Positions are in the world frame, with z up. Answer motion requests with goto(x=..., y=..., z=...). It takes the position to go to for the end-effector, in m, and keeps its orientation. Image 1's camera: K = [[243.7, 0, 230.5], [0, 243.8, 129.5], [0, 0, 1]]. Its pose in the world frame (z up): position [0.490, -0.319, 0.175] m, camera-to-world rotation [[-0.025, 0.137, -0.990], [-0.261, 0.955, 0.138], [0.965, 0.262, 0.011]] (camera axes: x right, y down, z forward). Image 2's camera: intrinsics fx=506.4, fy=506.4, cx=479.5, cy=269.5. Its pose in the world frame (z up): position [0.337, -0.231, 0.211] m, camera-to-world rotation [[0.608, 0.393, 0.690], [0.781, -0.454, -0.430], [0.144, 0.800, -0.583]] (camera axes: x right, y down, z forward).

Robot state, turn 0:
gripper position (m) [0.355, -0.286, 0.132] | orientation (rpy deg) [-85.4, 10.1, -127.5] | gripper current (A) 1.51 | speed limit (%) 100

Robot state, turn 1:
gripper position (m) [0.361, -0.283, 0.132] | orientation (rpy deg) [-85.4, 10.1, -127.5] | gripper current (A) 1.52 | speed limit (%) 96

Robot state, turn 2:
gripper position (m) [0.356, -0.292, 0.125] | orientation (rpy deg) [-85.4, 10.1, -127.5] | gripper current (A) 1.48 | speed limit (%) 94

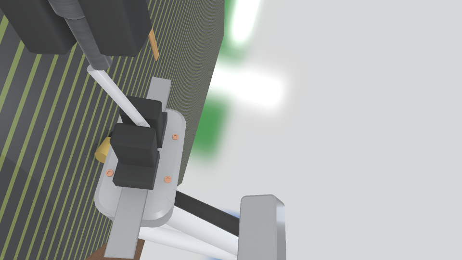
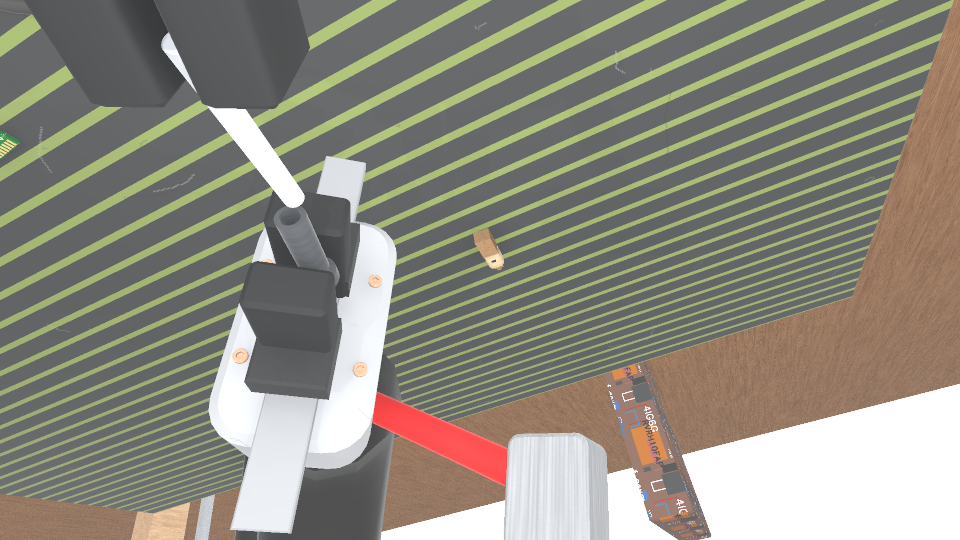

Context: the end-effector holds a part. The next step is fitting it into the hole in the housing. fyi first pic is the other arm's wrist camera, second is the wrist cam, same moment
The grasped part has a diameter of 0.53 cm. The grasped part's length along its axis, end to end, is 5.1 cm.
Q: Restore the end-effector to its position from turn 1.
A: goto(x=0.361, y=-0.283, z=0.132)
